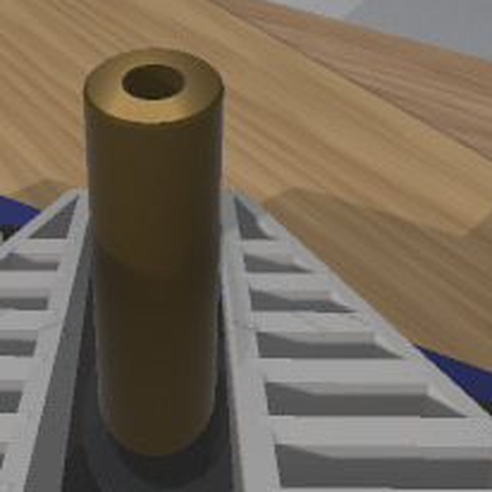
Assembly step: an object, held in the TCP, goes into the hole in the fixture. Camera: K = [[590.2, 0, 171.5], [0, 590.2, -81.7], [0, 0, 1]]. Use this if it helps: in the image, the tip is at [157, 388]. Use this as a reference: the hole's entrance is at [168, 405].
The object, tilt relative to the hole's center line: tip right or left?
Right
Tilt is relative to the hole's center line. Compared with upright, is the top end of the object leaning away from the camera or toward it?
away
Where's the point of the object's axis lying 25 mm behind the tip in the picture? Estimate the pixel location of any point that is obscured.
[155, 252]
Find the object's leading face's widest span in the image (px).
124
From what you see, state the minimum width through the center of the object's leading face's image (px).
116
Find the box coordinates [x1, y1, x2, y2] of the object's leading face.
[98, 332, 214, 455]
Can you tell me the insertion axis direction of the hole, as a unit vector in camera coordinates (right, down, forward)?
[-0.05, 0.88, 0.48]
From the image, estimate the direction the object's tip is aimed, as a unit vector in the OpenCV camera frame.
[0.00, 0.96, 0.30]
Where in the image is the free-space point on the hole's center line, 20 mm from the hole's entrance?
[175, 332]
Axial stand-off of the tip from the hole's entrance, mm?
5.1 mm
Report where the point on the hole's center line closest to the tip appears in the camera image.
[170, 388]
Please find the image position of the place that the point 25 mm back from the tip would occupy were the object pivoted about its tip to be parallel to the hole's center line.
[164, 288]
